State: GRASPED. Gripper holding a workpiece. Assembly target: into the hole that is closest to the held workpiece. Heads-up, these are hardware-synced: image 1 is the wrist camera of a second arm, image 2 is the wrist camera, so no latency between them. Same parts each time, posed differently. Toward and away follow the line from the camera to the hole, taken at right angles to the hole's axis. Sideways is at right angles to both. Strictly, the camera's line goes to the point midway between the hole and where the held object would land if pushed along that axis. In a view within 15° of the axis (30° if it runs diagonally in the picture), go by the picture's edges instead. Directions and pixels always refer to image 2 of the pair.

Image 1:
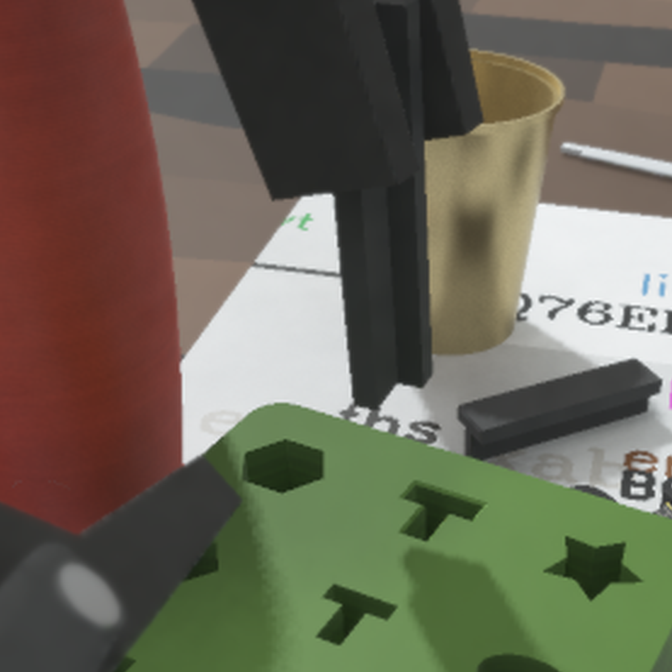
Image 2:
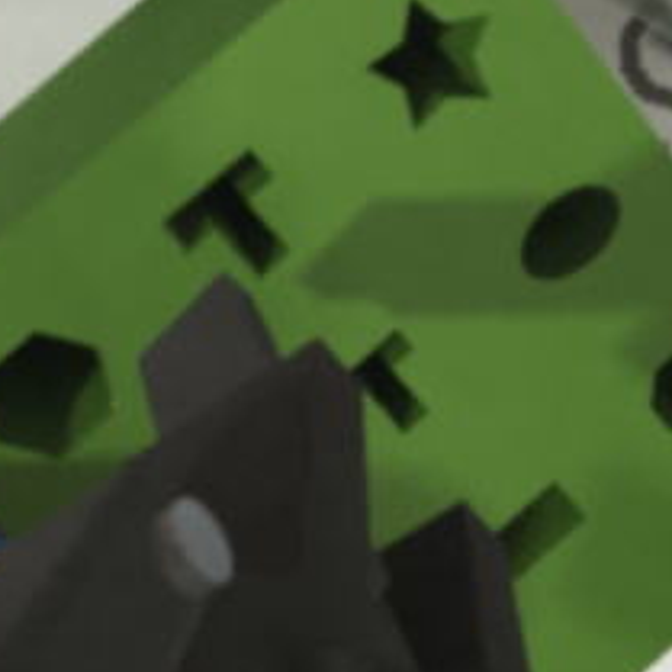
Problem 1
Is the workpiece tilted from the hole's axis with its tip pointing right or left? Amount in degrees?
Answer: Right, 2°
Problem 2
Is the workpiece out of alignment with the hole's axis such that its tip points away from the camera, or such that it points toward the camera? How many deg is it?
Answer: 0°
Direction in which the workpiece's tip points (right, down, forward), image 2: [-0.21, -0.22, 0.95]

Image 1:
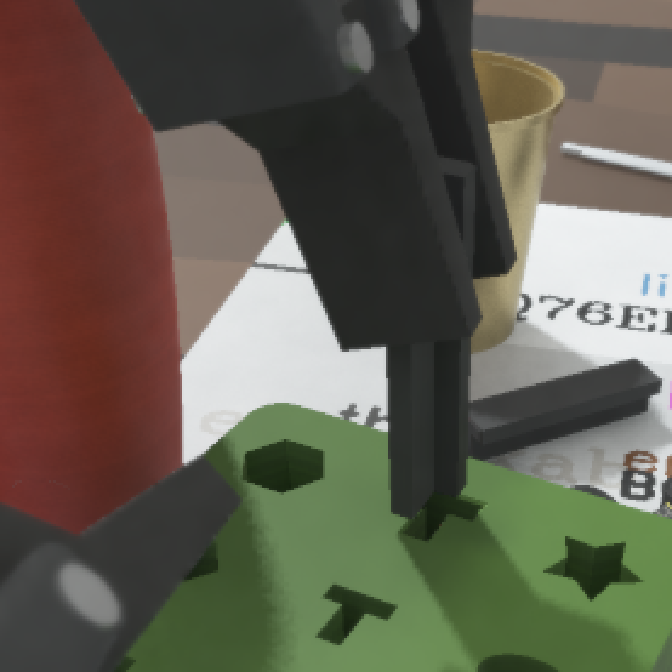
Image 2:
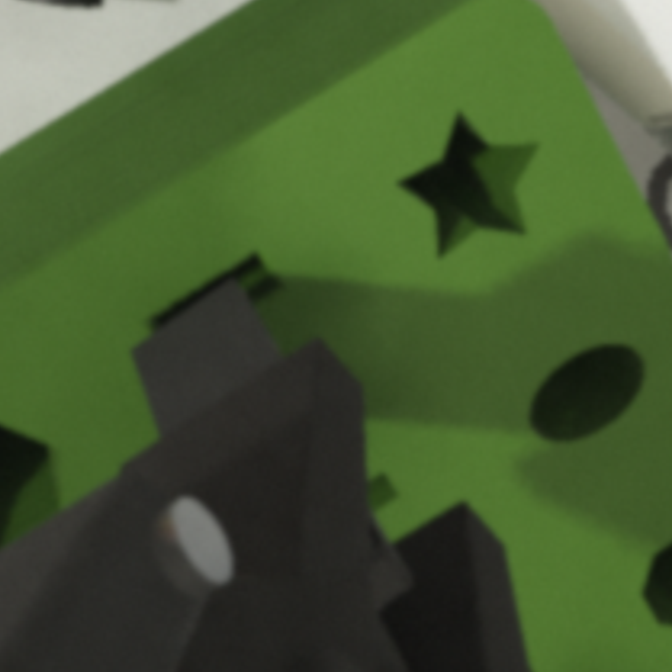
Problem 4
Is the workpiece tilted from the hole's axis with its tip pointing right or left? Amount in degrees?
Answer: 0°
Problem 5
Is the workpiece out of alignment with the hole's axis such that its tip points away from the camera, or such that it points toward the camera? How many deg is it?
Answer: 0°
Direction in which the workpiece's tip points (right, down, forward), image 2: [-0.24, -0.20, 0.95]
